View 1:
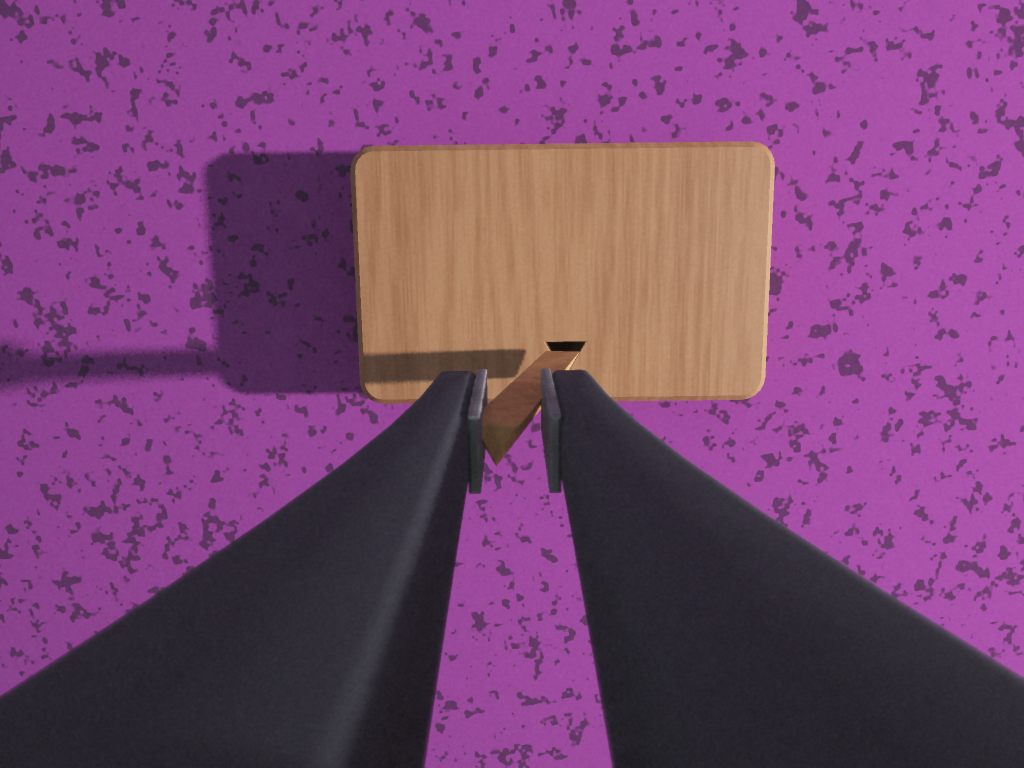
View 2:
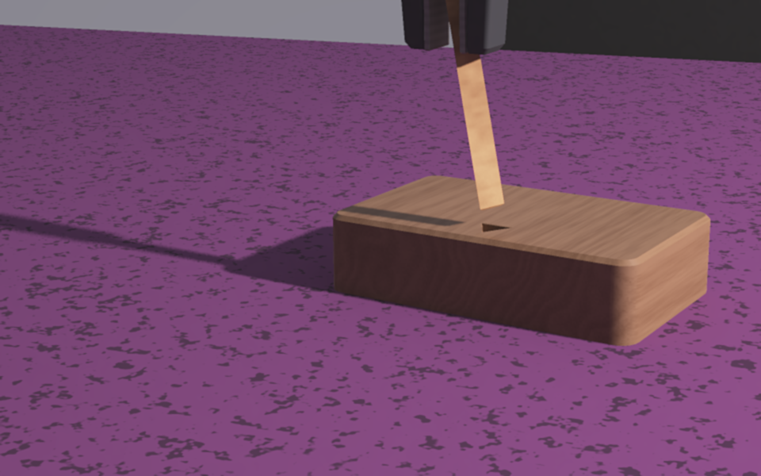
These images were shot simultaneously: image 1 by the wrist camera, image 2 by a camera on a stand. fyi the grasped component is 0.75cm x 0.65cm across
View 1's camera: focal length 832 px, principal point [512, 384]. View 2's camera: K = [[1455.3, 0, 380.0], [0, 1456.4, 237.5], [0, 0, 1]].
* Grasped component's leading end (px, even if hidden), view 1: [563, 360]
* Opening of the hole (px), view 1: [565, 353]
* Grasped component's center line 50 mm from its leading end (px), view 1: [520, 408]
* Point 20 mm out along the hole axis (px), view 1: [571, 368]
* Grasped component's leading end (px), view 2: [488, 207]
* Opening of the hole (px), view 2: [492, 227]
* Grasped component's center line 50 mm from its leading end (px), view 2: [457, 22]
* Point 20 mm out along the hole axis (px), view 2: [493, 154]
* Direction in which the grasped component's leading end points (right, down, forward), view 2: [0.17, 0.97, 0.17]
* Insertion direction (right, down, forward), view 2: [0.01, 0.96, 0.27]
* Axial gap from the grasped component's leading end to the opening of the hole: 6 mm
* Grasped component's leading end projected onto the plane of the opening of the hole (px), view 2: [488, 227]
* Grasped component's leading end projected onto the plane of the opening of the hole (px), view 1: [561, 356]

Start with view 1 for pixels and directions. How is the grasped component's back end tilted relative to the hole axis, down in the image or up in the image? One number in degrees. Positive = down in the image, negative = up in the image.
0.2

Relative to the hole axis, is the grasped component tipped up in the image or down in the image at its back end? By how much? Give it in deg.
Down, 0.2 degrees

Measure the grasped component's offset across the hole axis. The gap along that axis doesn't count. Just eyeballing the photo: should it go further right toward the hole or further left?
It should go further right.

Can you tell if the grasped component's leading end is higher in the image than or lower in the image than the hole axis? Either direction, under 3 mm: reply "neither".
neither

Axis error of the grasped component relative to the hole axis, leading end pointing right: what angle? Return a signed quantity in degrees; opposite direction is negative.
11.3

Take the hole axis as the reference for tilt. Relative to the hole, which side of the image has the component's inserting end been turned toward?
Right
